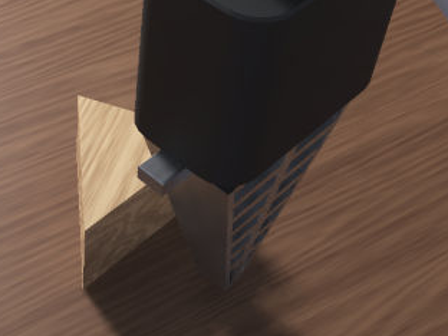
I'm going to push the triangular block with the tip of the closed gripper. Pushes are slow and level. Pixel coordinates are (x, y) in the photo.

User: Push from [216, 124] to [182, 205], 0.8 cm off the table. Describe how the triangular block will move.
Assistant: It slides, and turns clockwise by about 40° (seen from above).
